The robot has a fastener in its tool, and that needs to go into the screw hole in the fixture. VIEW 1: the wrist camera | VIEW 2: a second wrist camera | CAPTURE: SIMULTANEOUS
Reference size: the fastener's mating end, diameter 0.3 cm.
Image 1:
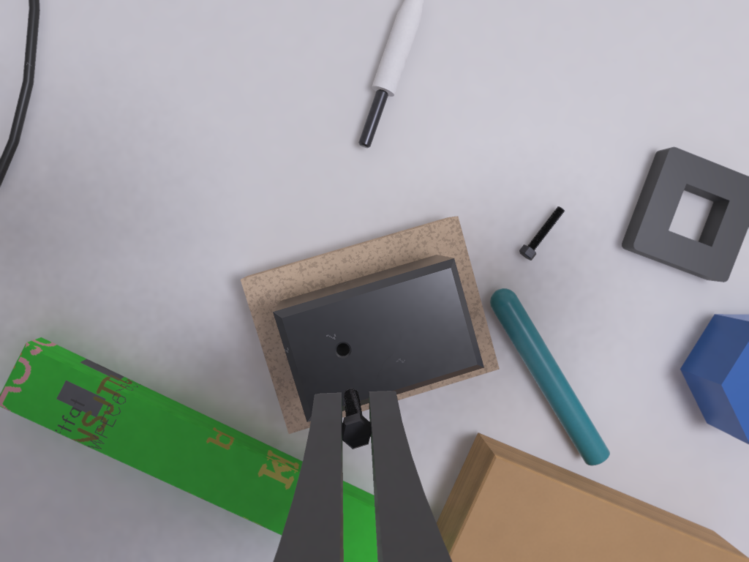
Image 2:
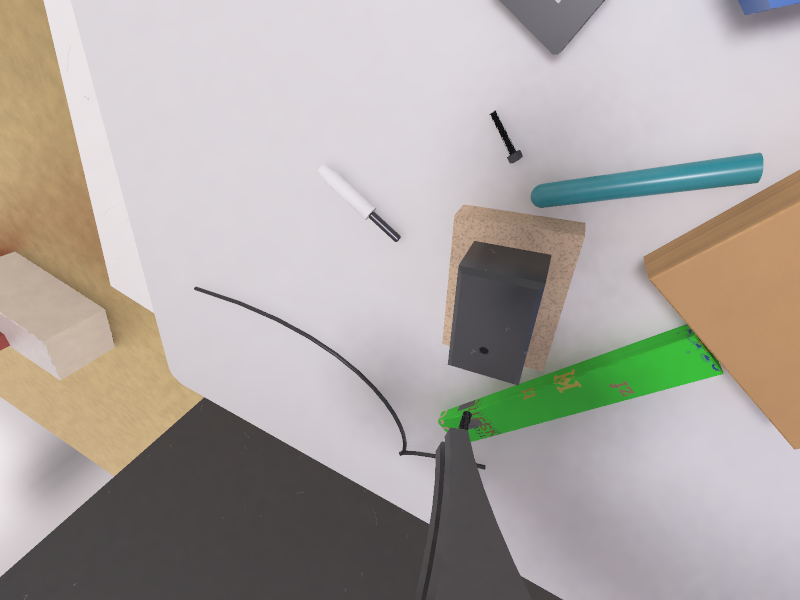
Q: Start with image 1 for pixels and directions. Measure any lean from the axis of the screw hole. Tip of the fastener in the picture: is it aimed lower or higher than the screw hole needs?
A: higher
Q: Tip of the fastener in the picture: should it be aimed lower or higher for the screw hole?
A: lower
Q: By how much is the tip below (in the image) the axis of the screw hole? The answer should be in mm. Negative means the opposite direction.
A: 2.0
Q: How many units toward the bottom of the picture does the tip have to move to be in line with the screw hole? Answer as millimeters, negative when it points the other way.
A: -2.0
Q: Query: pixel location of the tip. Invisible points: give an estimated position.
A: (351,394)
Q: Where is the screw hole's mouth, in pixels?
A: (343,350)
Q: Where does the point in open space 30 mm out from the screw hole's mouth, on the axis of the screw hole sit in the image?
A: (347,381)
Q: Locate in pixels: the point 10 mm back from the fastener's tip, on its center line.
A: (353,413)
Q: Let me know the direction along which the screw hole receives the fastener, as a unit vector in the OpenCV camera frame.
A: [-0.08, -0.08, 0.99]
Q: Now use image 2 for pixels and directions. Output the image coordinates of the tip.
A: (467,413)
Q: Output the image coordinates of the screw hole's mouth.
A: (483,351)
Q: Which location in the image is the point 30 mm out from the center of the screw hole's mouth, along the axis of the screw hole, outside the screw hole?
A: (463,406)
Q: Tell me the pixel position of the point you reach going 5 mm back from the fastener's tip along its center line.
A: (464,425)
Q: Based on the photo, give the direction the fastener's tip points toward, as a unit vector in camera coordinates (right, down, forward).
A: [0.35, -0.53, 0.77]
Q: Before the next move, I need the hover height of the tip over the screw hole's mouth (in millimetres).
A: 32.6
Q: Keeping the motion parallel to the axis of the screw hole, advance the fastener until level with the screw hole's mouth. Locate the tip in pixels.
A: (489,352)
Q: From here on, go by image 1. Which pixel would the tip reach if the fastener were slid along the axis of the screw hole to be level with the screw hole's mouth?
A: (345,357)
